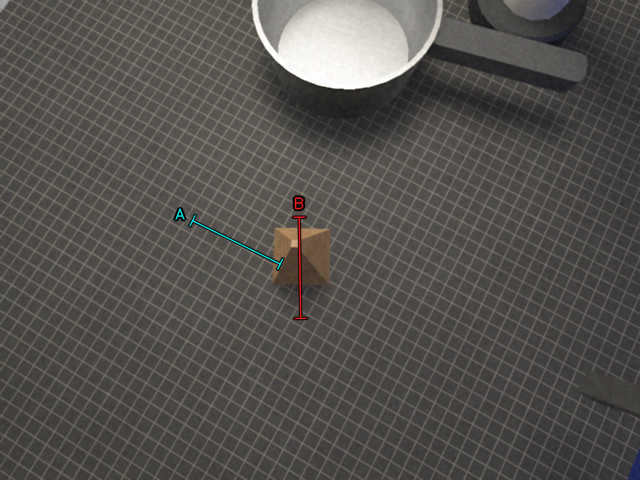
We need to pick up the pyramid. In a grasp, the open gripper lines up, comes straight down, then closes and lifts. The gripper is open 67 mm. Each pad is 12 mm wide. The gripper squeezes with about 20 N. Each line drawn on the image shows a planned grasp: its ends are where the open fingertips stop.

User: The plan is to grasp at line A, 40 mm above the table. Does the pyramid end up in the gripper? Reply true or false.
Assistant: false

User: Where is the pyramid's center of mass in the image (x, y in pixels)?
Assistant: (300, 253)
